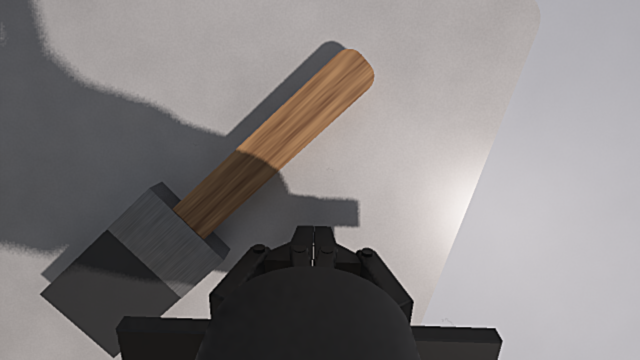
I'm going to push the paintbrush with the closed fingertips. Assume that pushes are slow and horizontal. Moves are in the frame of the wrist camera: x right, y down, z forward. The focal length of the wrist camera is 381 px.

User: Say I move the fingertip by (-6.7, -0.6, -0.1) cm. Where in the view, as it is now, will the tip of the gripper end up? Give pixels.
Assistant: (160, 226)

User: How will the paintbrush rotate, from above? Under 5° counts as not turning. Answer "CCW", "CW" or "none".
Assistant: none
